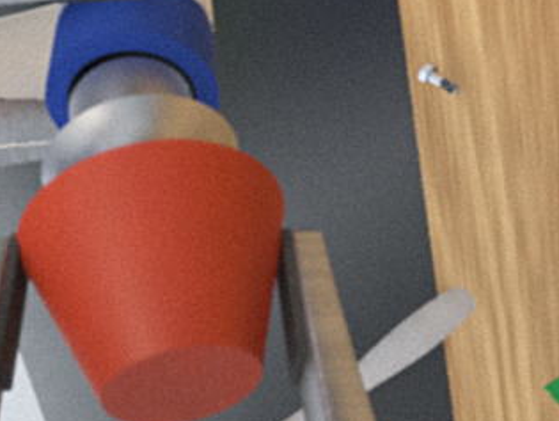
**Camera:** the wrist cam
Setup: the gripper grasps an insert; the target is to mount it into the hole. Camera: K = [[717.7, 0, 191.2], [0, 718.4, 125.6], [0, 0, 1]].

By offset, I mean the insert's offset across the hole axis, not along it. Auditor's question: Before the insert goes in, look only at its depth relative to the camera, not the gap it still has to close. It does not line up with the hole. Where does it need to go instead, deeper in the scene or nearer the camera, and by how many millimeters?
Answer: Deeper in the scene, 2.1 mm

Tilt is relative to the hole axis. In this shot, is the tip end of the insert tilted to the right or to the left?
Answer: It's tilted to the left.
